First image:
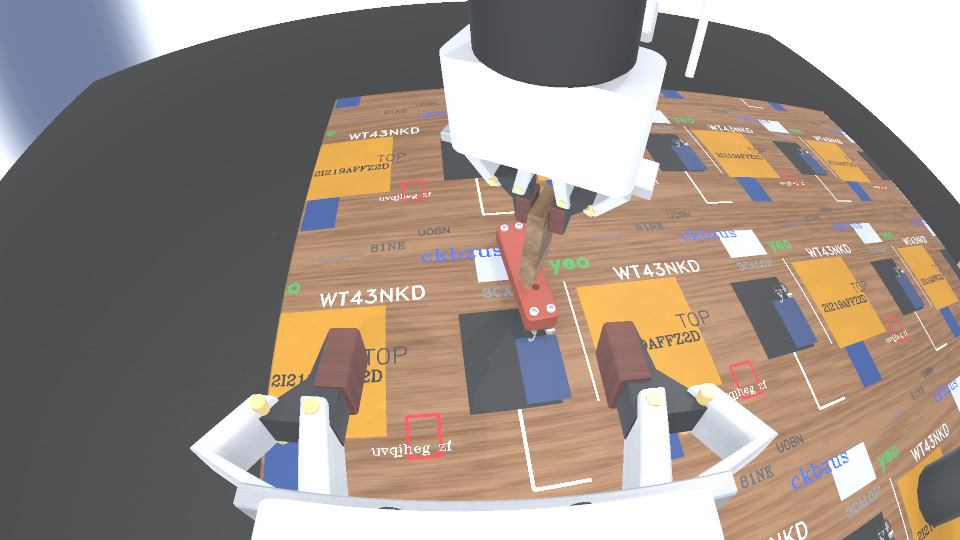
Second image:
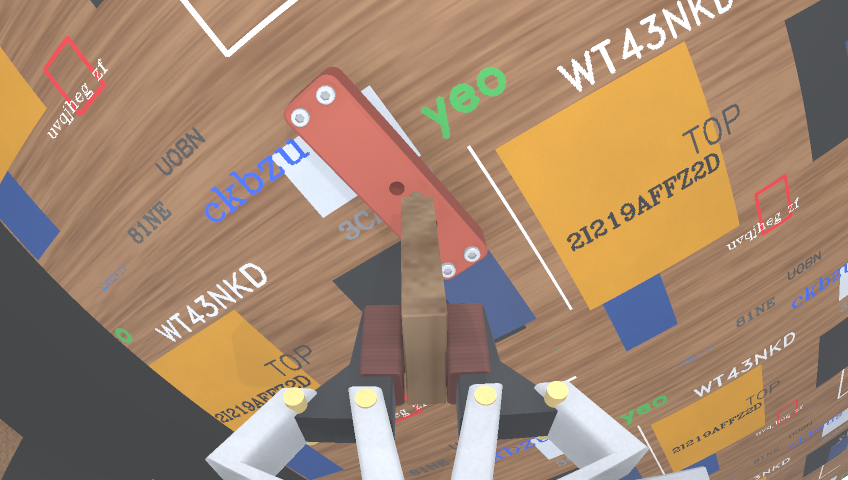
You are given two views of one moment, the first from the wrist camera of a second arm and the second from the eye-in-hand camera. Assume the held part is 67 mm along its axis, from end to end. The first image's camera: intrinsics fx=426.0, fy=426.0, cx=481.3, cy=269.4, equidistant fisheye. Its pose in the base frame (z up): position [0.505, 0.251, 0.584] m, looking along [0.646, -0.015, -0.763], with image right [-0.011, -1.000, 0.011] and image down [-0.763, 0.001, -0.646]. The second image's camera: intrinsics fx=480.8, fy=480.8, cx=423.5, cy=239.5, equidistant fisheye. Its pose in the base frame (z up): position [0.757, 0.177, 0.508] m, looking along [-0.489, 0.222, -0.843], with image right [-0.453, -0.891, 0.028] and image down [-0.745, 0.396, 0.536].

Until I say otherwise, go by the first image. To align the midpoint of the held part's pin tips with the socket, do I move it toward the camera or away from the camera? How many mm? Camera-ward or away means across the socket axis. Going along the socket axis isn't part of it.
away, 3.6 mm
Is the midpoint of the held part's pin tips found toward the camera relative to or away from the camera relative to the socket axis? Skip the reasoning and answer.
toward
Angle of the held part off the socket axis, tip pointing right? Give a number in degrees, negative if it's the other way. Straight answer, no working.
-1
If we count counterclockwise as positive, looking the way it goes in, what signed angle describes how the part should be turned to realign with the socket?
38°
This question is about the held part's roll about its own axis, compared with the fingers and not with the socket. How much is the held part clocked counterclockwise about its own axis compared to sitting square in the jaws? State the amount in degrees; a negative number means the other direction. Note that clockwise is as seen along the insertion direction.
0
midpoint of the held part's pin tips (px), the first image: (531, 277)
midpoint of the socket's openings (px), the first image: (531, 276)
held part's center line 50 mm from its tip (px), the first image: (541, 222)
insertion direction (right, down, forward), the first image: [-0.01, 0.65, 0.76]
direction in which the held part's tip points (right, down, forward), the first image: [-0.03, 0.65, 0.76]
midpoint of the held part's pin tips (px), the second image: (416, 220)
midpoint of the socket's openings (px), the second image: (413, 206)
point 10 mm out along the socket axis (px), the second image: (414, 221)
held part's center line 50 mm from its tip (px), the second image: (422, 317)
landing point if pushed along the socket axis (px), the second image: (416, 215)
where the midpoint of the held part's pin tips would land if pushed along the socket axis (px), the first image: (531, 280)
